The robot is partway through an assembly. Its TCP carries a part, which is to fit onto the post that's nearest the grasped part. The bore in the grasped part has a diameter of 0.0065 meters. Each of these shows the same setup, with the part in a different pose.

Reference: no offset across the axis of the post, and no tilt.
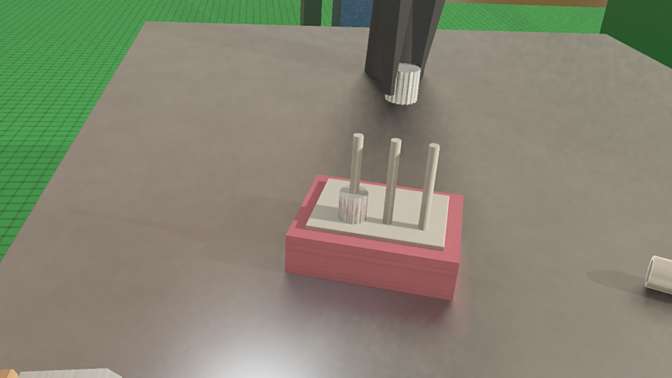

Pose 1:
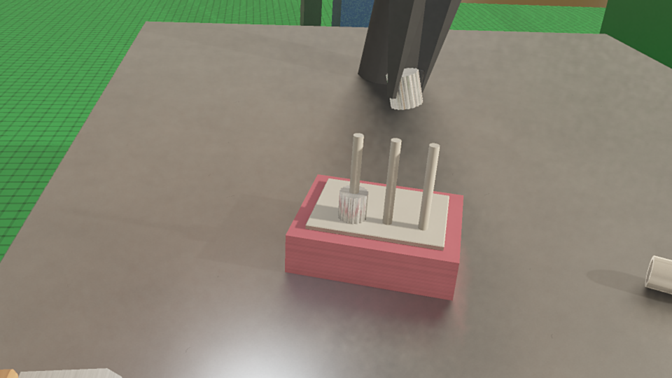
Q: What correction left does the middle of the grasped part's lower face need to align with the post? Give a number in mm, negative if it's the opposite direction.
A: 3.9

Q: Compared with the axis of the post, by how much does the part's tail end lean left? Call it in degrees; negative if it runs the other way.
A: 14

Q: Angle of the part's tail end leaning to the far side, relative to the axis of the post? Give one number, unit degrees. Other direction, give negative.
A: 2
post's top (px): [396, 140]

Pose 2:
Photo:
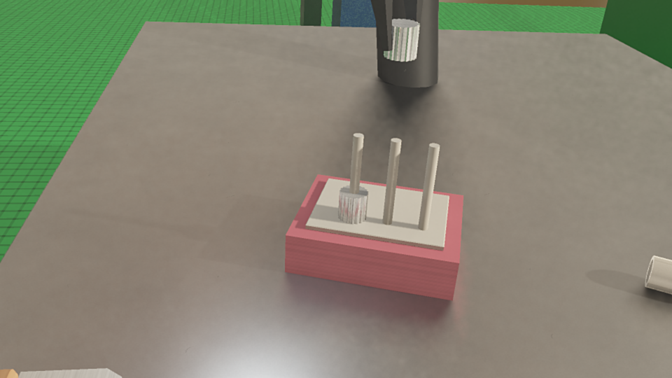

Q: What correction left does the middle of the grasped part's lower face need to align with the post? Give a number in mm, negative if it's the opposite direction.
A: -3.1

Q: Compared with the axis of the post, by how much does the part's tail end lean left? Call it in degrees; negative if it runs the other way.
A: 1

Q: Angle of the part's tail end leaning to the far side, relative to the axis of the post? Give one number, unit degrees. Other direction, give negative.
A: -2
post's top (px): [396, 140]

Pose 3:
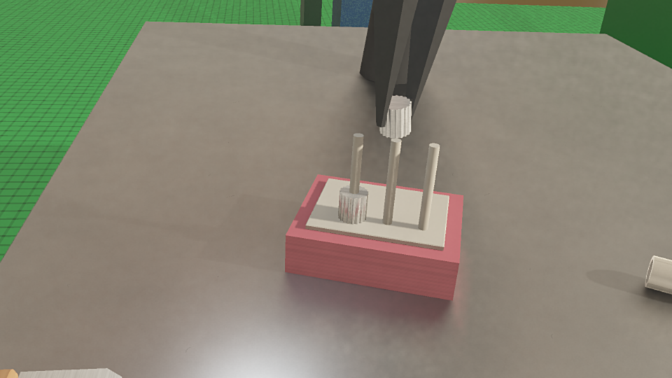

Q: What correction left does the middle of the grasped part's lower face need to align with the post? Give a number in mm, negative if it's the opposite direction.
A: -1.2

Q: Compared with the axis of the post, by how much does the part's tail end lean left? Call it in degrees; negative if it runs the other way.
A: 5

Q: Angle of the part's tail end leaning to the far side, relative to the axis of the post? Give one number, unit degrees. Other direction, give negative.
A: -8
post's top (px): [396, 140]

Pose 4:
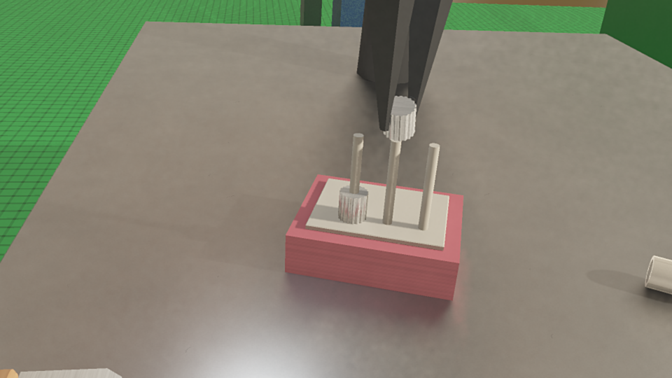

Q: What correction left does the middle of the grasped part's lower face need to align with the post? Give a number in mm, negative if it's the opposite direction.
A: 0.9

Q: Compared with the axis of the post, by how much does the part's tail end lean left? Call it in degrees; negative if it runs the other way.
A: 3

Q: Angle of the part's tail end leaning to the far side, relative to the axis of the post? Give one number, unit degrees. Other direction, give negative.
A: -19
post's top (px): [396, 140]

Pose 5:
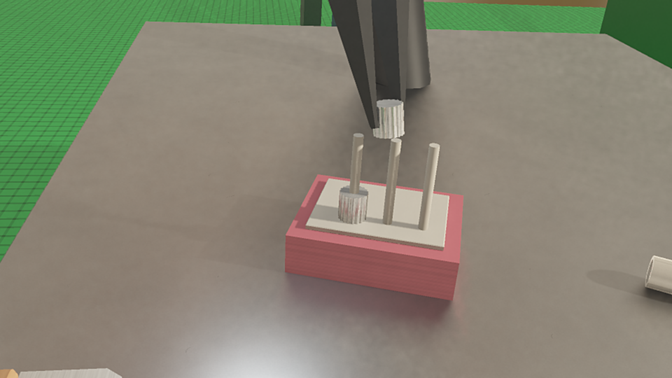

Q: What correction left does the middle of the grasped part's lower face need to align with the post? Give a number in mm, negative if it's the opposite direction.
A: -4.9

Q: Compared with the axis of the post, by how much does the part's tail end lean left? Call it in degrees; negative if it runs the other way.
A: 8

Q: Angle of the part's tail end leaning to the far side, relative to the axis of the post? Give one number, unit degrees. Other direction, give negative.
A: 5
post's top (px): [396, 140]

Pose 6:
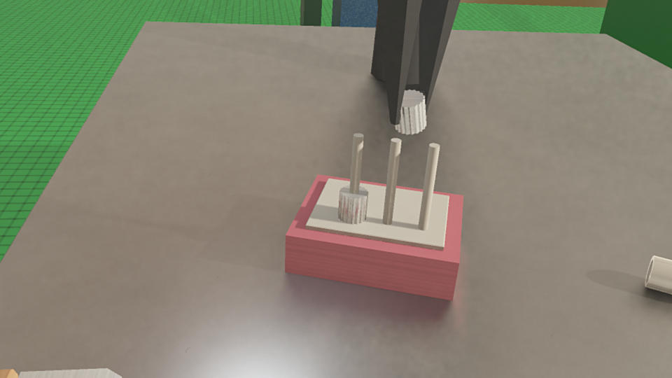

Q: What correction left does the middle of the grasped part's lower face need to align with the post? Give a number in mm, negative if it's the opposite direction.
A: 7.5

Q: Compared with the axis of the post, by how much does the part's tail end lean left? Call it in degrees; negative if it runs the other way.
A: 10

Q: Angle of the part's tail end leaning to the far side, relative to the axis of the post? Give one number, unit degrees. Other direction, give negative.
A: -14
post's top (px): [396, 140]

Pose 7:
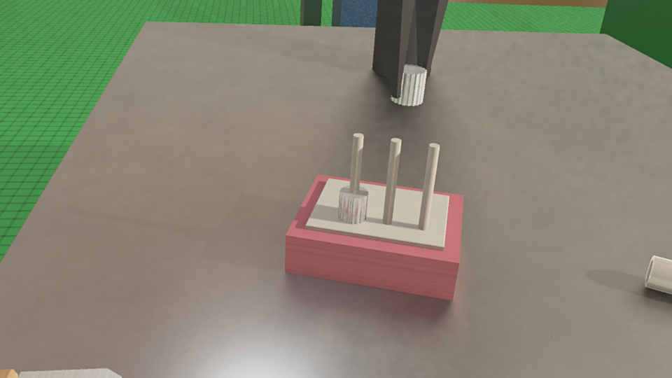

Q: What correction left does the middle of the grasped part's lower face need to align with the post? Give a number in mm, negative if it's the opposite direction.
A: 3.6

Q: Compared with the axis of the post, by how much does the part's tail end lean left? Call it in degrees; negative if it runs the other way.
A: -1

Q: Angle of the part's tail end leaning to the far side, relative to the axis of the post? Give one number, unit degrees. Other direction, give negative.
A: -1
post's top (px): [396, 140]
